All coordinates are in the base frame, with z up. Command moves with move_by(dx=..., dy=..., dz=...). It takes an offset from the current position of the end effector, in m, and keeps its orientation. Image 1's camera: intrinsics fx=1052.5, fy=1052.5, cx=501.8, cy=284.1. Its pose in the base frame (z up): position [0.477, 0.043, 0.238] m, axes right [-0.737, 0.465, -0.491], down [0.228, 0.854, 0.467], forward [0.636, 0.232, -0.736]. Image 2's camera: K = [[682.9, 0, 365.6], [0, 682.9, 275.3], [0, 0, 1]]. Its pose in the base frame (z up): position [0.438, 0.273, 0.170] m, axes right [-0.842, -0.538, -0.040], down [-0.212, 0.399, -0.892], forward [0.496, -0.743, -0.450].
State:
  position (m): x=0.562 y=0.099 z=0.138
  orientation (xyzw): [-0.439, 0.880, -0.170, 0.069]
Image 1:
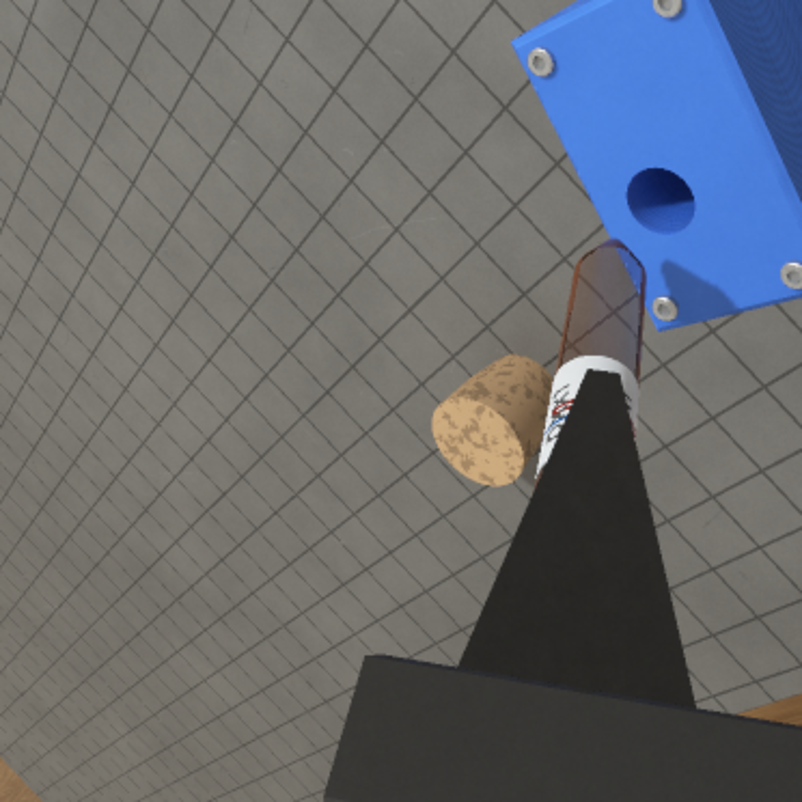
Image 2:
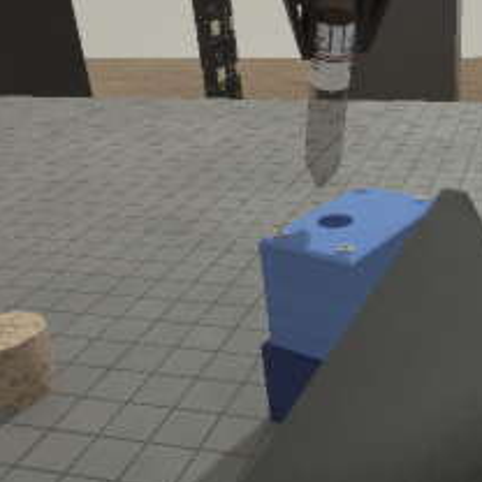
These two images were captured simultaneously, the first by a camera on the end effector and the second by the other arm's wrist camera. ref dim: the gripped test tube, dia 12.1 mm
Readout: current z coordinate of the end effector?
0.138

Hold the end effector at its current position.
move_by(dx=0.000, dy=0.000, dz=0.000)
